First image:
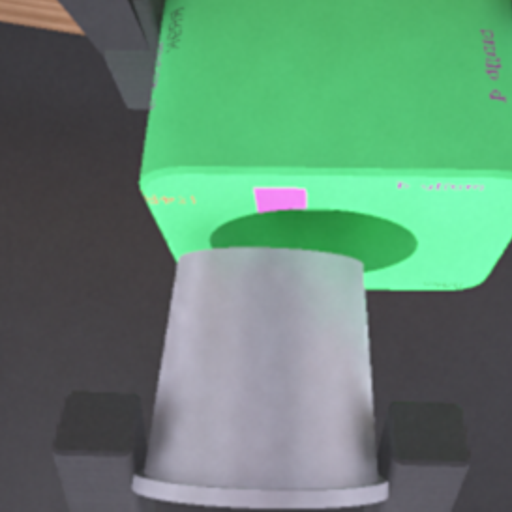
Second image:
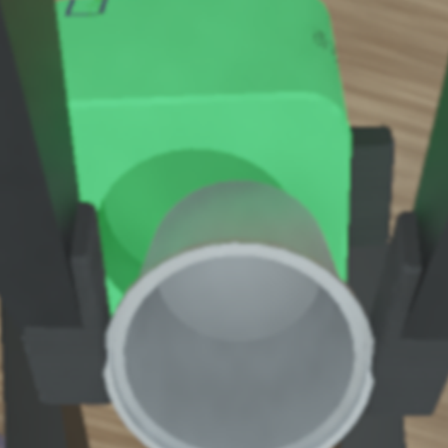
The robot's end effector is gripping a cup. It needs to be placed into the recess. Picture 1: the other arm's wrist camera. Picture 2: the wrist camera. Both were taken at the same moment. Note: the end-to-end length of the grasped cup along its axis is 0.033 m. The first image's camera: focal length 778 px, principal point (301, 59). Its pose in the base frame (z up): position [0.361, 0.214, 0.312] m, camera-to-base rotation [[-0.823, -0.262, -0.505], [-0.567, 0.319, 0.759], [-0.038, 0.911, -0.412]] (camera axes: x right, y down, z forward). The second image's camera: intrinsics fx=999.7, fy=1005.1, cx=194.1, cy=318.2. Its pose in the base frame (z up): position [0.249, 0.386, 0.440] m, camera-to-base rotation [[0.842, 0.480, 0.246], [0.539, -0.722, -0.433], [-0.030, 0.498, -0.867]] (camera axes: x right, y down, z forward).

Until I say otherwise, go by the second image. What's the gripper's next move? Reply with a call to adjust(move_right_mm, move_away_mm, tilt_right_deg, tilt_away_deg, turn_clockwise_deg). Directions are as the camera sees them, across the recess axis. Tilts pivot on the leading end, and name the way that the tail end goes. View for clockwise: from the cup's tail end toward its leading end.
adjust(-7.0, -1.9, 0, 9, 0)
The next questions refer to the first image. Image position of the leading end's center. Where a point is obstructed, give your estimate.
(271, 263)
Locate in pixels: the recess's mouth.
(313, 246)
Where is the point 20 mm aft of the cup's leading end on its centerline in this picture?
(265, 395)
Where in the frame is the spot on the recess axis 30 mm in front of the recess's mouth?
(310, 442)
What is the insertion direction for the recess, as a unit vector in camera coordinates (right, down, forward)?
[0.02, -0.85, 0.53]
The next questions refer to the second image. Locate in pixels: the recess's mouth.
(197, 241)
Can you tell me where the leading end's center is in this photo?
(238, 265)
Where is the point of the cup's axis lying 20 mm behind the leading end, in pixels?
(238, 323)
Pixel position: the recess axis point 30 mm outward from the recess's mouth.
(189, 355)
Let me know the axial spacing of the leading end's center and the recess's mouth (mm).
4
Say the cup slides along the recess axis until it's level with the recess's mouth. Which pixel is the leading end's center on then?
(238, 252)
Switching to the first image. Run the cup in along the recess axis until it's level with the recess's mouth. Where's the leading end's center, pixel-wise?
(272, 240)
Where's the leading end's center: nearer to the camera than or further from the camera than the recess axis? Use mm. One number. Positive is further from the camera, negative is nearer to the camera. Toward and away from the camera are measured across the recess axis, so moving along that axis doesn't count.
-2
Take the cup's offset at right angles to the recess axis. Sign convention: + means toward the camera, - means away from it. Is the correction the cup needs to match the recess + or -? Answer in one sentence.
The correction is -.
